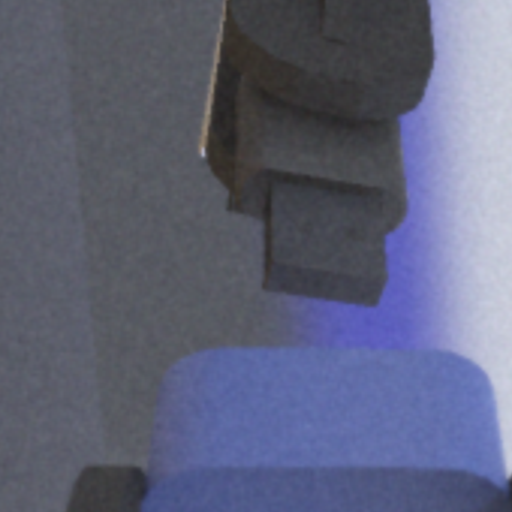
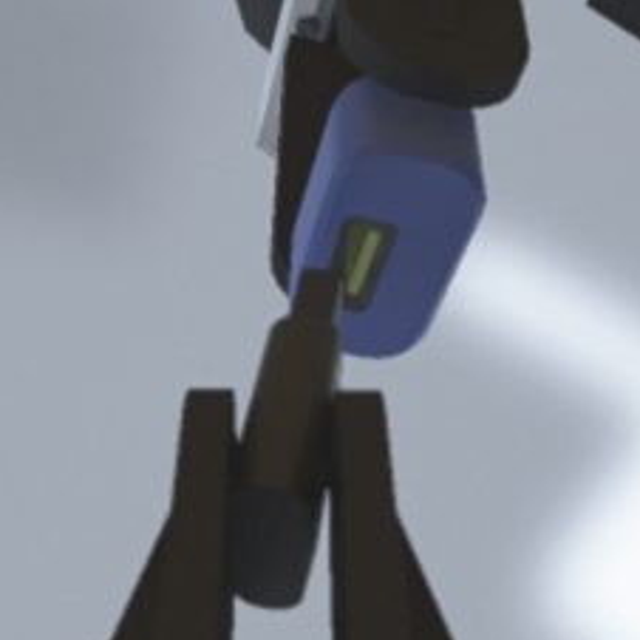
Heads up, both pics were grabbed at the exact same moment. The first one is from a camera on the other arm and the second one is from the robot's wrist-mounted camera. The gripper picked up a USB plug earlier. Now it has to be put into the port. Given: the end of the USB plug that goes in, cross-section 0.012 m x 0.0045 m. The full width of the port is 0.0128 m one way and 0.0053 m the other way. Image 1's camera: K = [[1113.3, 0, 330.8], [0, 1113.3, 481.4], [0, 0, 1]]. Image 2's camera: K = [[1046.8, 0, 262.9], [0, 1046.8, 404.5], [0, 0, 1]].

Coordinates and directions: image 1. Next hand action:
Swing the USB plug's back end 7.1 deg farther from the camera, pivoting on its tip. Twist it 13.2 deg clockwise, as seen from its back end. Shift the USB plug 0.9 mm right and 4.4 mm farther from the camera. Then push it straight in.

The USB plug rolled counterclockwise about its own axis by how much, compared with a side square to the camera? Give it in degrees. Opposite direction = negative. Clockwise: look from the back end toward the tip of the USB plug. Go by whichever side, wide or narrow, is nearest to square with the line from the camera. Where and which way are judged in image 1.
15.4

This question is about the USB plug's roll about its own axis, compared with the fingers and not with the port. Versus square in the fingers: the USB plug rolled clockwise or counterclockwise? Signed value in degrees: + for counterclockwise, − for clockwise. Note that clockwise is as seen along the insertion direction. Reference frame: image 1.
-0.3
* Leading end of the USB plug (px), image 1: (325, 285)
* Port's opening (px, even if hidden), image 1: (335, 390)
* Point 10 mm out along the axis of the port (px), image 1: (334, 324)
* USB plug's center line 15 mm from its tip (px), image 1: (321, 186)
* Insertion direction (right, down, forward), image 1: [0.01, 0.74, -0.68]
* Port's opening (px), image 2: (356, 266)
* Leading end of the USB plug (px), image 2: (320, 311)
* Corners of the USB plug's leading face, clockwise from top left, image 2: (302, 265), (343, 269), (338, 354), (299, 350)
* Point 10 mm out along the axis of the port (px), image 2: (356, 322)
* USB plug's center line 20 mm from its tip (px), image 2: (293, 435)
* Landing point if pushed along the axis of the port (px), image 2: (322, 252)
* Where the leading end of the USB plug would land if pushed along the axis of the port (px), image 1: (325, 355)

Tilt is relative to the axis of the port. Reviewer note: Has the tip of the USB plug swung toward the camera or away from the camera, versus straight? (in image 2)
The tip has swung 3.4° away from the camera.

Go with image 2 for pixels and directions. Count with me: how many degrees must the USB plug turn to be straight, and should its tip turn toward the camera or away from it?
3.4 degrees, toward the camera.
